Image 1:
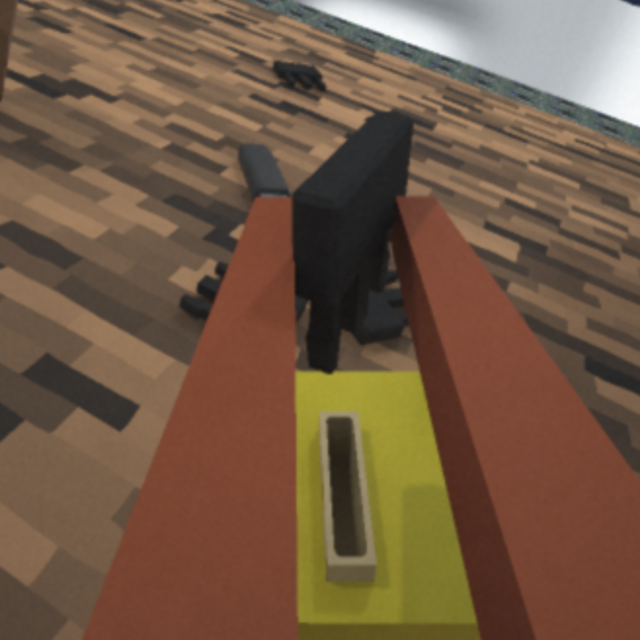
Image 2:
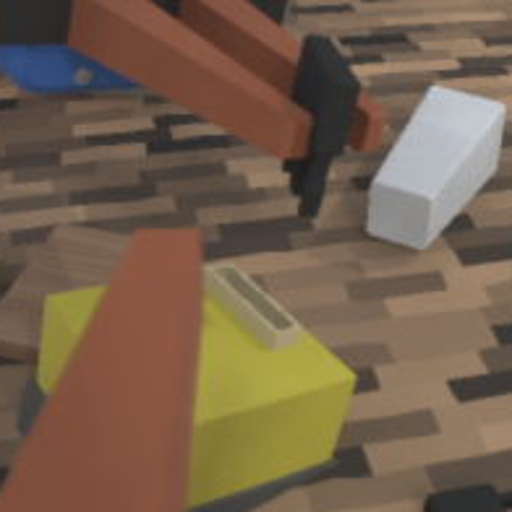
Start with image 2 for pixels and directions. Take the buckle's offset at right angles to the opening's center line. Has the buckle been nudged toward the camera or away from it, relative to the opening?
Toward it
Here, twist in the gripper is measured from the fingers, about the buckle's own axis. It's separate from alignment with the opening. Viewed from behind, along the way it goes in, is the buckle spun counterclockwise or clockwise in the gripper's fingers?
clockwise
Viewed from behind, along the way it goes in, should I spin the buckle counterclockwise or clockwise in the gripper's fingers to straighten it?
counterclockwise
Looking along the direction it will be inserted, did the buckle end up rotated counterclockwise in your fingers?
No
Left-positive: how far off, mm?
-4.8 mm
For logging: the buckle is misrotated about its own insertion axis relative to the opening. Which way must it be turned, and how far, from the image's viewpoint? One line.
counterclockwise 27.8 degrees
